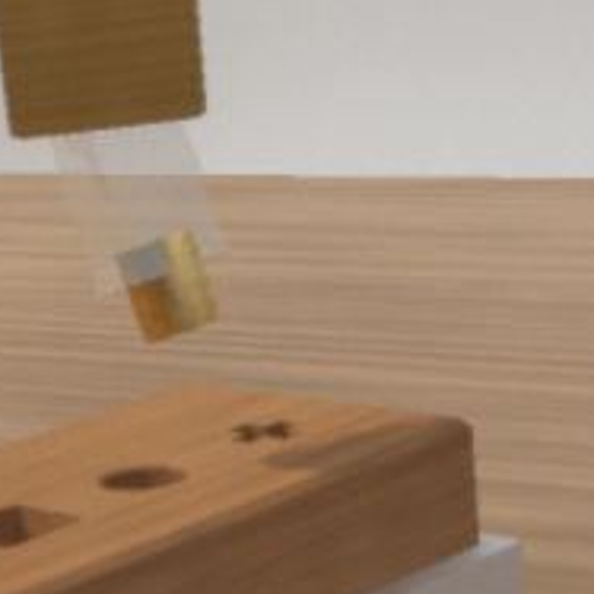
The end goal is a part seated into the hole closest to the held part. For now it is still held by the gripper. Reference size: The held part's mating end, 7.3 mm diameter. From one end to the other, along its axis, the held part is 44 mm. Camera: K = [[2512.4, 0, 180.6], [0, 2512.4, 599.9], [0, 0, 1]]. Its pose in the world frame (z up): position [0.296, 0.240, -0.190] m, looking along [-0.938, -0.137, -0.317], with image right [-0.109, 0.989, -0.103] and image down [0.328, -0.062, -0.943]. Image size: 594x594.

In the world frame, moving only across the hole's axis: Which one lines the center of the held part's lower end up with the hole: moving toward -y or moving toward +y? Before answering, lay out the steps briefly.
Move to the right ≈ -4.9 mm, along [-0.14, 0.99, 0.00]
Move further from the camera ≈ -0.4 mm, along [-0.99, -0.14, 0.00]
y: -4.9 × 0.99 + -0.4 × -0.14 = -4.8 mm
Final answer: -y
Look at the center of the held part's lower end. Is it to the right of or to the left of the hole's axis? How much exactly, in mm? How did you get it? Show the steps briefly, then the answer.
Tip at (183, 331), hole at (144, 476)
Gap along the axis ≈ 12.9 mm
Pushed straight in, it lands at (198, 469)
Its miss has a component of 54.3 px to the right
Scale that way ≈ 11.0 px/mm
Offset = 54.3 / 11.0 = 4.9 mm
Final answer: Right, 4.9 mm
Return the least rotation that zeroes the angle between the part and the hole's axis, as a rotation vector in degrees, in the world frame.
[-14, 8, 0]
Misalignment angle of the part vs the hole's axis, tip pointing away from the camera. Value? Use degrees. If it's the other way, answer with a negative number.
-10
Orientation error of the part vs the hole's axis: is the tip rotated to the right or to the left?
Right
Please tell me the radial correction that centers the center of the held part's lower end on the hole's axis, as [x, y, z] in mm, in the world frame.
[1.1, -4.8, 0.0]
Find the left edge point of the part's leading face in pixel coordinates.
(145, 344)
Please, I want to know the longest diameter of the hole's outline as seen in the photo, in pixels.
89 px
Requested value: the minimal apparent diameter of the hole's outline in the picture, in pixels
24 px
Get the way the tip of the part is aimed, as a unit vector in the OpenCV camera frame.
[0.32, 0.94, 0.14]
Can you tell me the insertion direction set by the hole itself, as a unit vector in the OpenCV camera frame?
[0.10, 0.94, 0.32]
